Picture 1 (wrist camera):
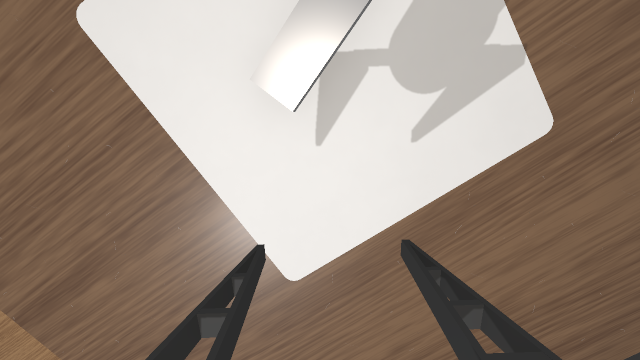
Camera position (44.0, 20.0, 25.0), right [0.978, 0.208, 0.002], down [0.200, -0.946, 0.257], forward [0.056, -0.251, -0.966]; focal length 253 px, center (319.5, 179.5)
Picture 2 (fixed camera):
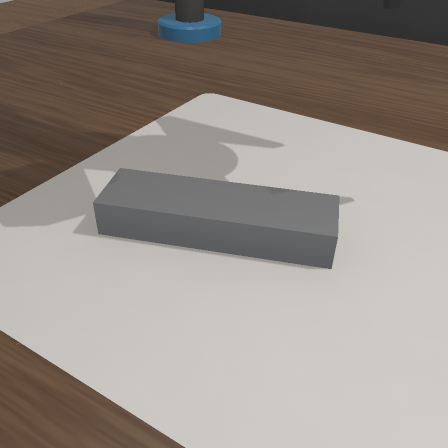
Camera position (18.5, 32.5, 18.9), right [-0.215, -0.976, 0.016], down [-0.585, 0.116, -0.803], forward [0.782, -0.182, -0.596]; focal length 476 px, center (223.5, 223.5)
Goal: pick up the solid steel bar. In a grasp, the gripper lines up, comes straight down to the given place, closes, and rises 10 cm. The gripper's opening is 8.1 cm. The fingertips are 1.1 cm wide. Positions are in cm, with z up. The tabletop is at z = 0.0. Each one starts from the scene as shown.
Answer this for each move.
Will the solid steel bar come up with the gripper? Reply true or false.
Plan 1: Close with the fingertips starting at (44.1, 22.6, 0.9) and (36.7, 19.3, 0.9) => false
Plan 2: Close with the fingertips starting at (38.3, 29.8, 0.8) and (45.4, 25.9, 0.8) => true
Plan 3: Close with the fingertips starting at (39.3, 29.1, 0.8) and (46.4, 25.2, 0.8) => true
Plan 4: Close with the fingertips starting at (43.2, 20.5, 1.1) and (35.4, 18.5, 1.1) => false
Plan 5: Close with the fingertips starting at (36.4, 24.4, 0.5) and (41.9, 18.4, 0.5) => false
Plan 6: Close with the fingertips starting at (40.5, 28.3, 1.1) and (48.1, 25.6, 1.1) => true
